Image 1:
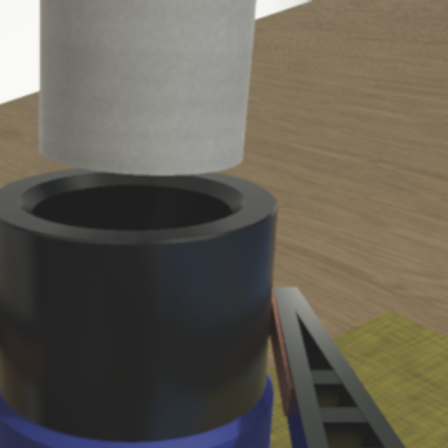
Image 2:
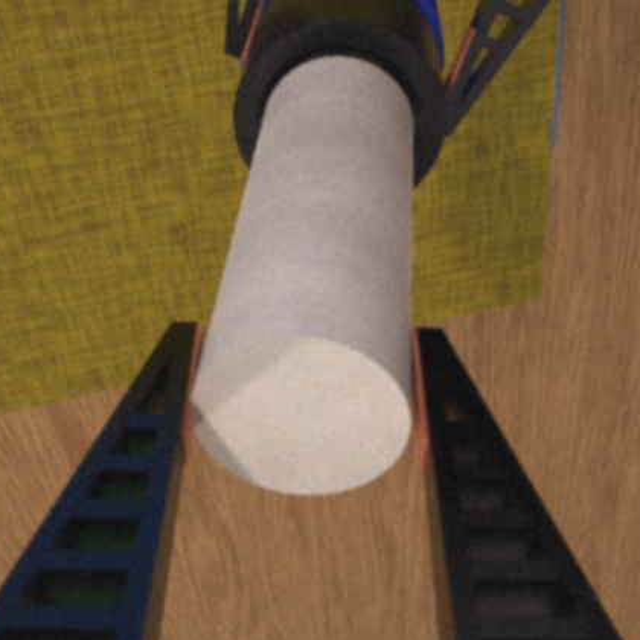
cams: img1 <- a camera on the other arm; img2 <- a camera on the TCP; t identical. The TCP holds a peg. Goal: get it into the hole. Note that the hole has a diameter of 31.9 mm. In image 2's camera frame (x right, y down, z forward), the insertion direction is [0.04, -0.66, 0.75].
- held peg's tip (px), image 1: (140, 152)
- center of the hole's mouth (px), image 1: (132, 197)
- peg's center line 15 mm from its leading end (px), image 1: (145, 49)
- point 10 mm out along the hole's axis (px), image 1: (132, 134)
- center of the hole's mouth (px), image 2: (339, 126)
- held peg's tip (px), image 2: (338, 128)
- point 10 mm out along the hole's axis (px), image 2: (338, 148)
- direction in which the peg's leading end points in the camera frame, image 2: [0.09, -0.66, 0.75]
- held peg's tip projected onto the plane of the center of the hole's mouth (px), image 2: (339, 111)
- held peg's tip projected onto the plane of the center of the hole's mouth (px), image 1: (140, 202)
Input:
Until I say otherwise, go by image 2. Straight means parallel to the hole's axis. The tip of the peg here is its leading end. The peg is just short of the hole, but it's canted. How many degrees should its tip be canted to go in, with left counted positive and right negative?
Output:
+3°
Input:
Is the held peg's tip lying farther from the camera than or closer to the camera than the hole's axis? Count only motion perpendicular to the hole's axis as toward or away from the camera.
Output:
closer
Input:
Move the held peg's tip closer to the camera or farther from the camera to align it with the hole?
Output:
farther
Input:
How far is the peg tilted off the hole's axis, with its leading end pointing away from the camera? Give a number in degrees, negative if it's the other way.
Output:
0
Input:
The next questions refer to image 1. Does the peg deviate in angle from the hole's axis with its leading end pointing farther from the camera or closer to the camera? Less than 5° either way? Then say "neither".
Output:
neither
